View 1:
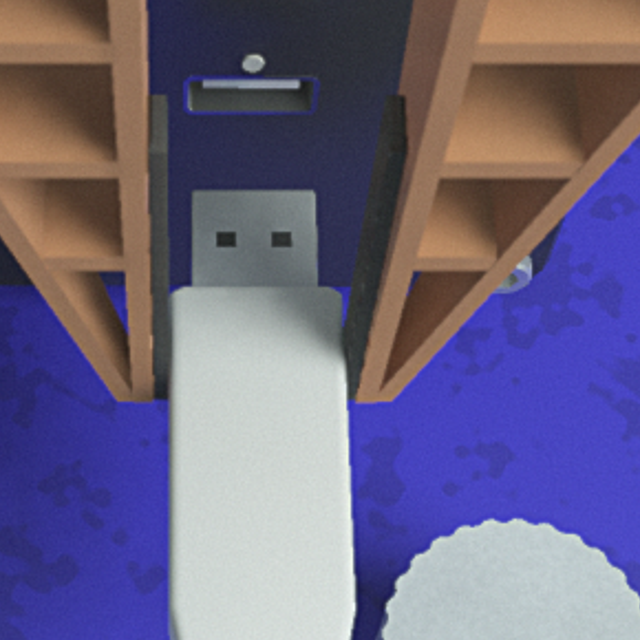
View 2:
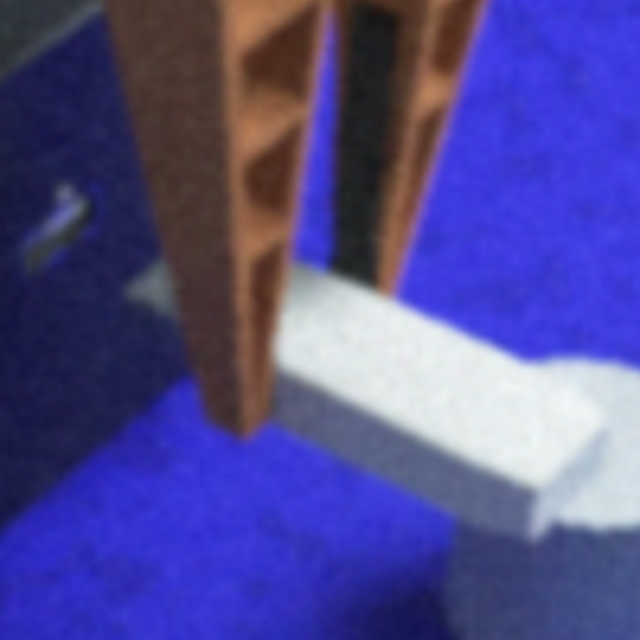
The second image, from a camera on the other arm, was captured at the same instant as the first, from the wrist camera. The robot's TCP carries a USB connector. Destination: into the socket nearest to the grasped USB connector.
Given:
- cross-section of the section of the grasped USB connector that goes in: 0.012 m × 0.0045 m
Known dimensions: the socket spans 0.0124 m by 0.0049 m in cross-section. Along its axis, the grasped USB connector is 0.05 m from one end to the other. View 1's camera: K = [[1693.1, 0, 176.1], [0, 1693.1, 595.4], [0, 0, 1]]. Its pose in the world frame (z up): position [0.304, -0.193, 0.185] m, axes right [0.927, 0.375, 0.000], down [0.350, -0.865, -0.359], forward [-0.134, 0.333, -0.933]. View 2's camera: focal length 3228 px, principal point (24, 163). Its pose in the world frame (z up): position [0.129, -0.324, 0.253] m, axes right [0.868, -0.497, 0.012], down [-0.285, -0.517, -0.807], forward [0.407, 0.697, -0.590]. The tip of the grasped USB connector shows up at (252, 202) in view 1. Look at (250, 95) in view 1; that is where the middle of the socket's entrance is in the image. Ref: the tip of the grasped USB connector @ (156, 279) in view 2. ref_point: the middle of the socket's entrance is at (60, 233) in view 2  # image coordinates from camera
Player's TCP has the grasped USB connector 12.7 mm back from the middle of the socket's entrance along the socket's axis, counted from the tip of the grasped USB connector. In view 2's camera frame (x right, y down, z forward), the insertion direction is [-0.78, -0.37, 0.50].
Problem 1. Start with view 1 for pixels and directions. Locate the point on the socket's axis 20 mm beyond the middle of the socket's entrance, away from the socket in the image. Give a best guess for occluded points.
(253, 267)

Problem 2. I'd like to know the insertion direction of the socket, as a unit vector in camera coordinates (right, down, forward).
[0.01, -0.93, 0.36]

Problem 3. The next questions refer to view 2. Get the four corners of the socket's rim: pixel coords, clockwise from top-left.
(24, 242), (97, 187), (95, 224), (24, 279)

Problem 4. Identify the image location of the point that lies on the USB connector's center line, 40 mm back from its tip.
(484, 438)

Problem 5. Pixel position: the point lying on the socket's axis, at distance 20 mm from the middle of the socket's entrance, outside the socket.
(213, 308)

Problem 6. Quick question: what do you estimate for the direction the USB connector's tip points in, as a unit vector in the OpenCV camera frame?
[-0.79, -0.37, 0.49]

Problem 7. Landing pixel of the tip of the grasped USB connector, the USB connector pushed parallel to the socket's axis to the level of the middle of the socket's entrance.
(60, 232)

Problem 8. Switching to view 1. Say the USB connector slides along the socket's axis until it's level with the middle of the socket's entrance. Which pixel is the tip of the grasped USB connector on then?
(250, 95)
